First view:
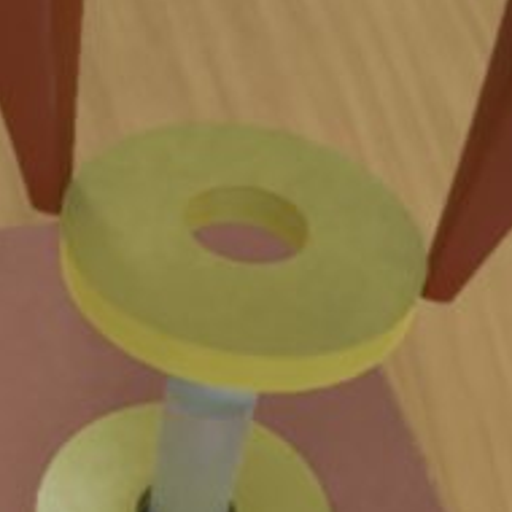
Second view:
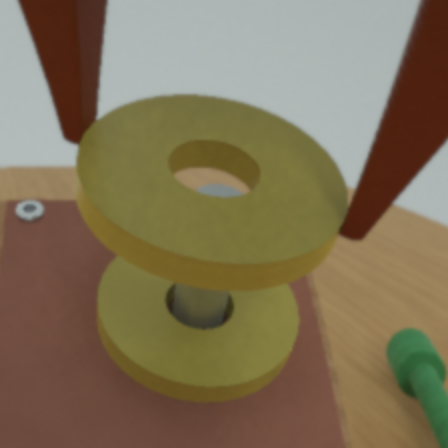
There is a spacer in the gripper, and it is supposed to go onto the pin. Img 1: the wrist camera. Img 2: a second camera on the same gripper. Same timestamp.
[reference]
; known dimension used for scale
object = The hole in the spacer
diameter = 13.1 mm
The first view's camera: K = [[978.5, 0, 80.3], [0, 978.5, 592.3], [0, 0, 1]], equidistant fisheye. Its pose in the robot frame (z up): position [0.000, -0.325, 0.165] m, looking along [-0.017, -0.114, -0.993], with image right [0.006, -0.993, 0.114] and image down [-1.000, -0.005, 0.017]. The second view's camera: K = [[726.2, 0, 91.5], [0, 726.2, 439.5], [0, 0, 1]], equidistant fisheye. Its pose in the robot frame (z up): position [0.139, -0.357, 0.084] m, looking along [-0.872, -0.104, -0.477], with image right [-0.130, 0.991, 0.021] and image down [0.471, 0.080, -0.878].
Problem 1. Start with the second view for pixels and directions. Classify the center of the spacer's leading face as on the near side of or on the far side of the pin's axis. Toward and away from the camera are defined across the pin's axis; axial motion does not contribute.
near side
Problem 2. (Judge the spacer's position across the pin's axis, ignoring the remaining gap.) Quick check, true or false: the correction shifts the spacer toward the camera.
False
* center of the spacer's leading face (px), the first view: (240, 260)
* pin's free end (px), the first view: (212, 384)
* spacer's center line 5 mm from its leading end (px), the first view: (246, 224)
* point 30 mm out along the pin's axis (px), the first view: (255, 153)
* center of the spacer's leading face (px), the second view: (209, 195)
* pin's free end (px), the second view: (221, 203)
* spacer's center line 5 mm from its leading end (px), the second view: (214, 168)
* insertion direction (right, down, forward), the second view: [-0.03, 0.50, 0.86]
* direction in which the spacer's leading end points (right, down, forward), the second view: [-0.04, 0.51, 0.86]
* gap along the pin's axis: 9.3 mm
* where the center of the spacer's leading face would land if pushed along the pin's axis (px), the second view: (200, 241)
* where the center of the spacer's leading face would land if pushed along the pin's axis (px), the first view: (228, 321)
